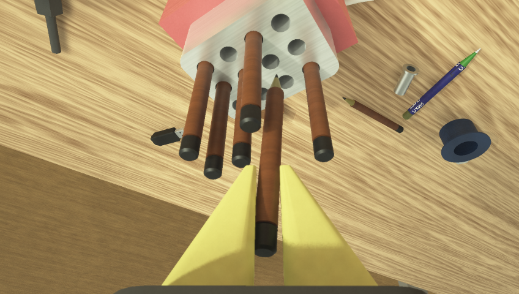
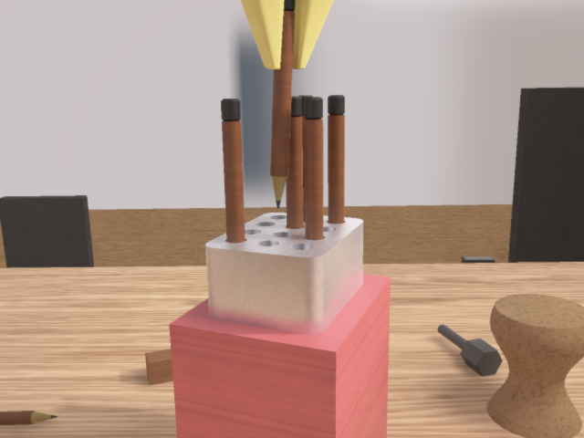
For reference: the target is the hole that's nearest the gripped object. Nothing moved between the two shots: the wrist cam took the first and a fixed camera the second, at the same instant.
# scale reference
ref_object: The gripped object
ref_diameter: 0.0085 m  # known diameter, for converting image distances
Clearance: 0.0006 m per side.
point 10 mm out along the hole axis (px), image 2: [281, 214]
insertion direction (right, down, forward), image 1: [0.01, -0.75, 0.66]
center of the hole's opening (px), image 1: [270, 61]
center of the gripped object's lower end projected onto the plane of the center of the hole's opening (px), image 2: [278, 236]
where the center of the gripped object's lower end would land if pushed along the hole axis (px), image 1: [276, 59]
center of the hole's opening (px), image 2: [282, 234]
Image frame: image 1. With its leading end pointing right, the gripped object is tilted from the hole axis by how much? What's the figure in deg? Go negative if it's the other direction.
4
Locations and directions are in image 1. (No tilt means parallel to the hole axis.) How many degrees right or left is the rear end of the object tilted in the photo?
4° left.
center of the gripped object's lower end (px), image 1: [276, 74]
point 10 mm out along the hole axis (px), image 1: [270, 72]
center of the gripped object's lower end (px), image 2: [278, 208]
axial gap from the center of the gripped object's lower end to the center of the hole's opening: 13 mm
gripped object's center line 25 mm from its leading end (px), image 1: [274, 107]
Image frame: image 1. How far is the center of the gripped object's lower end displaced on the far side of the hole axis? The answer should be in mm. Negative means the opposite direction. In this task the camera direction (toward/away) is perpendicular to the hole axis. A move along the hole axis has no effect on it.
-1
